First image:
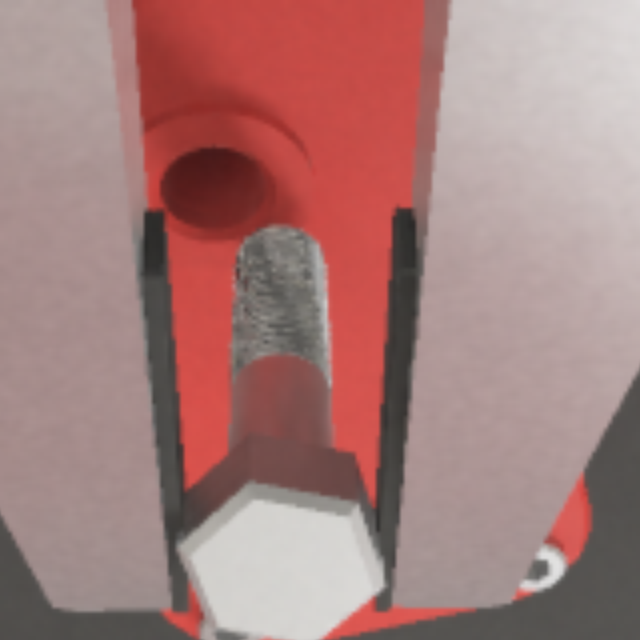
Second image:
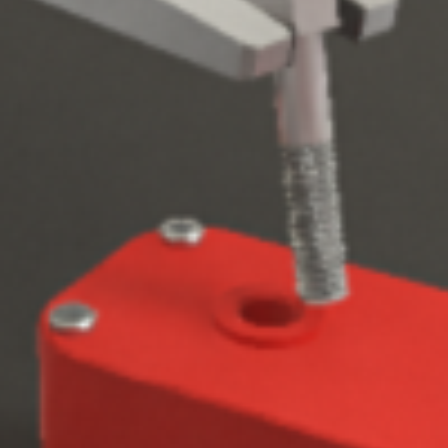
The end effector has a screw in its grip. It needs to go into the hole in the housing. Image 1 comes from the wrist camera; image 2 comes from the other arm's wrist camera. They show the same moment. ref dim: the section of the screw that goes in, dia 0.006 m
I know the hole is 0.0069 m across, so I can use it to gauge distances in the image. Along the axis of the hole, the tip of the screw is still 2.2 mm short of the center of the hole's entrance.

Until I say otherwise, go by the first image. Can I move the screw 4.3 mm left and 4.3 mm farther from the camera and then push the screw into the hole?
Not yet. That move goes the wrong way. Tilt the screw's tail end 10.8° farther from the camera, pivoting on its tip. Move the screw 4.3 mm left and 4.3 mm closer to the camera. Then push it straight in.
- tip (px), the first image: (280, 262)
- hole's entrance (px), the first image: (213, 194)
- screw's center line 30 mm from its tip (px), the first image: (281, 492)
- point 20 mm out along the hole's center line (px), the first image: (211, 378)
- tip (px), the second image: (322, 295)
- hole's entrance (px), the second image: (269, 310)
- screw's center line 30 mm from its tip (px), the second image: (296, 44)
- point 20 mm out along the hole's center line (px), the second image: (276, 153)
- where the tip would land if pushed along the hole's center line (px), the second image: (321, 311)
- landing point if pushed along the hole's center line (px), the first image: (279, 243)

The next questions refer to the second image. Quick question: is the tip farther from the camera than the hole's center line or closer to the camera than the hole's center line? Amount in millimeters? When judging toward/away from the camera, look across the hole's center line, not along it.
farther, 0.2 mm

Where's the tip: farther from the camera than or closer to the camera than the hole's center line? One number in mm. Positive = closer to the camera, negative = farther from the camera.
-0.2
